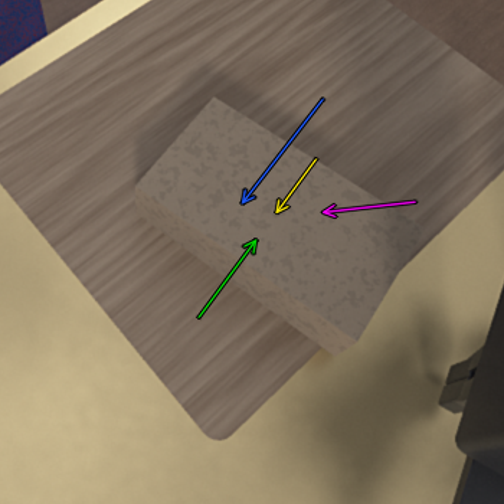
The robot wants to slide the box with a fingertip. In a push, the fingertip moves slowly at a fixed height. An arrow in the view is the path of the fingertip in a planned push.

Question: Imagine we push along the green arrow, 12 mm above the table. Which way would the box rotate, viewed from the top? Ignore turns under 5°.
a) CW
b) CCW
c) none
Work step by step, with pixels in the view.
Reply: The push goes from (198, 317) to (255, 240).
In the view, it goes mostly up.
The center of mass is at (271, 220).
The push's line passes through the center of mass.
Pushing up, through the center of mass, slides it with almost no turn.
Answer: c
